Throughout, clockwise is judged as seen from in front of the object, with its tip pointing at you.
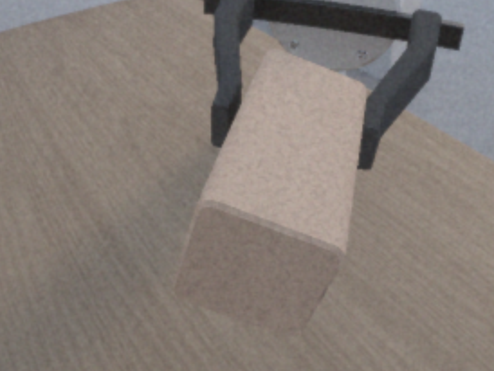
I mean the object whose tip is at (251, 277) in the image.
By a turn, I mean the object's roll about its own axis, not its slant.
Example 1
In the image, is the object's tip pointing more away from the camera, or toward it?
toward

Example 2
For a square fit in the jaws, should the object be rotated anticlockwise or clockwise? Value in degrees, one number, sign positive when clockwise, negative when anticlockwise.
-16

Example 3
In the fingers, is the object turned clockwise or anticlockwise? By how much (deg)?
16° clockwise
